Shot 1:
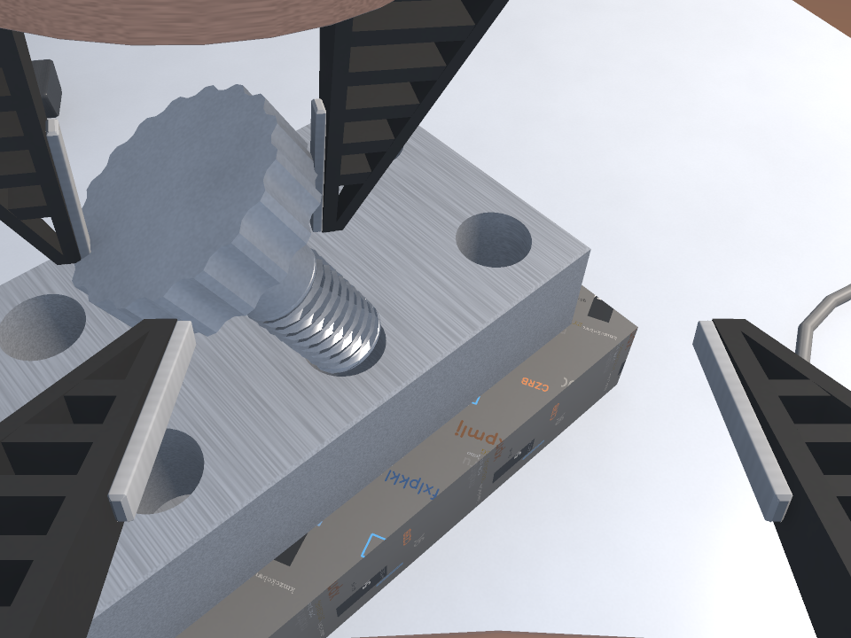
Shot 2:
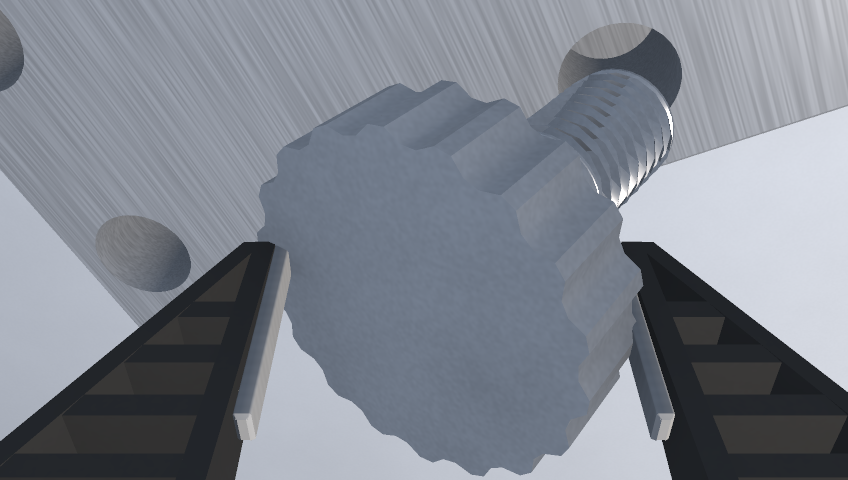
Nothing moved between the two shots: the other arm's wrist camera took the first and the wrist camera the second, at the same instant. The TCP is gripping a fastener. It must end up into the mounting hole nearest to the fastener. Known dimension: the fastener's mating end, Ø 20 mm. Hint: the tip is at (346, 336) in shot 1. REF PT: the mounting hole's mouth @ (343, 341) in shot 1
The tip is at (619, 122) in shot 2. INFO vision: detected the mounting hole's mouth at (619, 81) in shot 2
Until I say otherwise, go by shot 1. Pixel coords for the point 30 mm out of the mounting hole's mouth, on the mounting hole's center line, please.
(336, 258)

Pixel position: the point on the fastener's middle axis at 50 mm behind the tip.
(206, 221)

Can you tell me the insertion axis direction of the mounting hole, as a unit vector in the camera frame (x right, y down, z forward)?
[-0.02, 0.62, 0.78]

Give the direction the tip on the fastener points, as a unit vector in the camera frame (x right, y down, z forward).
[0.46, 0.45, 0.77]

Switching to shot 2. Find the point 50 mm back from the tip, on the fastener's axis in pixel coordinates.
(453, 270)

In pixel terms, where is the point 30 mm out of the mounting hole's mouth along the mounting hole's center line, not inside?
(636, 173)

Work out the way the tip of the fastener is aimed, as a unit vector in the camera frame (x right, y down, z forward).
[0.58, -0.47, 0.67]

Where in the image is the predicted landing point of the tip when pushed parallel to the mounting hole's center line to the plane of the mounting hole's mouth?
(616, 103)

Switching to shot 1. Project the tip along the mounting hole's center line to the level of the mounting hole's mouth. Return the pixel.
(348, 354)

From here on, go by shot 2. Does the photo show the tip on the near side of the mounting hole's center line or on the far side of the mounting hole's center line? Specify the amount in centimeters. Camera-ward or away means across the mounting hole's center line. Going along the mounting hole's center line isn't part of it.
far side, 0.4 cm

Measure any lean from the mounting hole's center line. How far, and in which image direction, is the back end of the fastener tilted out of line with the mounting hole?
28° to the left

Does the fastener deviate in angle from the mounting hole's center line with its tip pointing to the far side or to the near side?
far side

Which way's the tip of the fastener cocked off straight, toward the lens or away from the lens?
Away

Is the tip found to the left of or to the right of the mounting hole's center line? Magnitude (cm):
left, 0.1 cm

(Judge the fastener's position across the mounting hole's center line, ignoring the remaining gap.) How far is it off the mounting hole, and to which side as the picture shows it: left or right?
1 mm to the left

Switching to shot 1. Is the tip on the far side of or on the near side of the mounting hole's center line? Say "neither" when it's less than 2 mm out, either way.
near side

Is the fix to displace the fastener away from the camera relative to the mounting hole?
Yes
